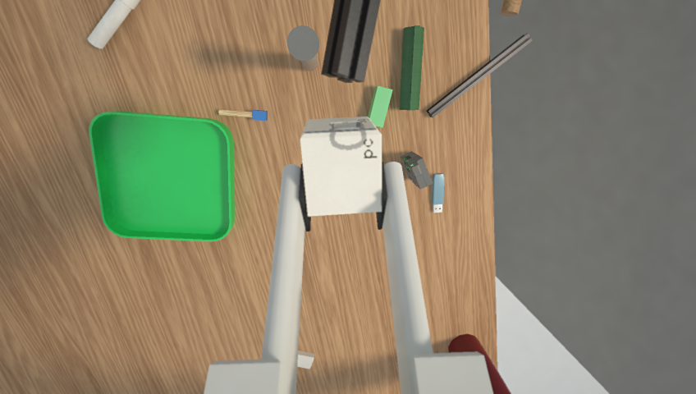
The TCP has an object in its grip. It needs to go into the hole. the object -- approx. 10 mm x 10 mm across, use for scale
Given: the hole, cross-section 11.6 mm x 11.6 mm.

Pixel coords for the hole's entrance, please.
(347, 124)
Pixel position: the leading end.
(342, 78)
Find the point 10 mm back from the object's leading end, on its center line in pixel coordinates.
(348, 45)
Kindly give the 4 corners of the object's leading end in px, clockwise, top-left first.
(321, 74), (338, 72), (364, 82), (346, 83)
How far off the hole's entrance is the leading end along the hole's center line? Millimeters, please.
16.5 mm
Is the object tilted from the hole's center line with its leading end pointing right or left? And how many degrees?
14° left
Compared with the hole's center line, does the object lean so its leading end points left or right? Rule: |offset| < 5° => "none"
left
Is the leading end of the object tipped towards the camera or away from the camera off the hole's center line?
towards
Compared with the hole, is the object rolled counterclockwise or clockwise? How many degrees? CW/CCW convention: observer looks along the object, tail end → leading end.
31° counterclockwise
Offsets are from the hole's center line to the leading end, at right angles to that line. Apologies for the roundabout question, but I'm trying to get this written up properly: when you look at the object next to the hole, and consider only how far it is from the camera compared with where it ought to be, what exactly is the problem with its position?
It's too close to the camera
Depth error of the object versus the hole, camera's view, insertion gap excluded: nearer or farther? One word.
nearer
